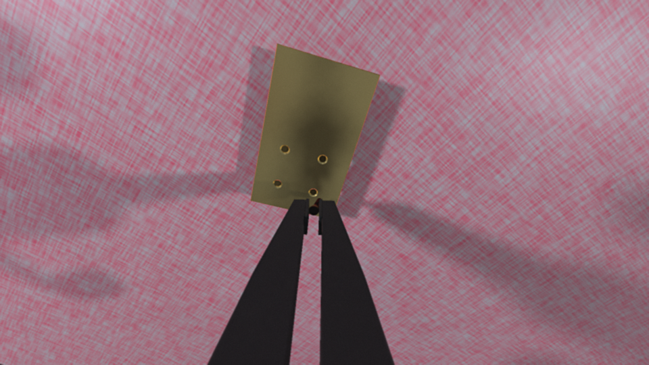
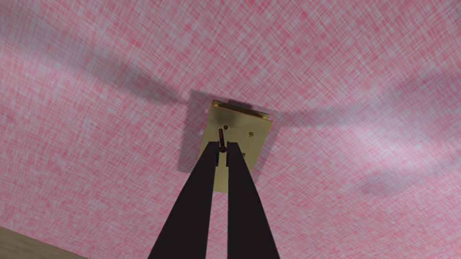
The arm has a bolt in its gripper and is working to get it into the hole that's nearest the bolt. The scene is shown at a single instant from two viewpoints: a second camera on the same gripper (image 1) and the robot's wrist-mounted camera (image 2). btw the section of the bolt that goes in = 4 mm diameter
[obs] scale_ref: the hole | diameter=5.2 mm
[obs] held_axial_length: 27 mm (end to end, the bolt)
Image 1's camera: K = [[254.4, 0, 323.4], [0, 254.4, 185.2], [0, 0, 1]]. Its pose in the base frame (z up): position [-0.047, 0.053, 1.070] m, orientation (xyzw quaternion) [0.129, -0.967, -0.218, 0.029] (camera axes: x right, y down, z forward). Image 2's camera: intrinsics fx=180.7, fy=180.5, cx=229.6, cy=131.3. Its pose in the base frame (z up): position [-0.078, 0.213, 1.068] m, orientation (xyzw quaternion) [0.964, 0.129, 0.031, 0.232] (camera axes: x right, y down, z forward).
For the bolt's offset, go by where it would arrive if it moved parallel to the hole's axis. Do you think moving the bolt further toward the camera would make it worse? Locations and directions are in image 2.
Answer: Yes

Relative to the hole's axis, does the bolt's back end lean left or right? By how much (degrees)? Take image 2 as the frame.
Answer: right, 8°

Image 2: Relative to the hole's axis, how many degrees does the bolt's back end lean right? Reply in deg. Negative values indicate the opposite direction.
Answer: +8

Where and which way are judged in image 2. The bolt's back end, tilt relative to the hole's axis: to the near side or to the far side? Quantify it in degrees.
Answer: far side, 15°

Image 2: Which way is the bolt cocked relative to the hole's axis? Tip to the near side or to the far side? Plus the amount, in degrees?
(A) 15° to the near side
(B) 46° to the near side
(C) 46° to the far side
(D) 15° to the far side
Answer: A

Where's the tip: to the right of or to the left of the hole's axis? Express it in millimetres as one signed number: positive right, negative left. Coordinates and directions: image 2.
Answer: -4.9

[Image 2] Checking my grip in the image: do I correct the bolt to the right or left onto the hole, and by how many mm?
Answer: Right, 4.9 mm
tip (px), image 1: (319, 200)
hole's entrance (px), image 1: (313, 192)
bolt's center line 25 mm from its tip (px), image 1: (314, 210)
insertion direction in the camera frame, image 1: [0.00, -0.43, 0.90]
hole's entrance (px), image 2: (225, 128)
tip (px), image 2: (220, 129)
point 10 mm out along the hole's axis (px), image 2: (225, 132)
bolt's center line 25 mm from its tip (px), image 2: (222, 149)
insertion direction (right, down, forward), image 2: [0.00, -0.45, 0.89]
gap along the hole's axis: 8.2 mm
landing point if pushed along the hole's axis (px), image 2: (221, 126)
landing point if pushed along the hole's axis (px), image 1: (319, 195)
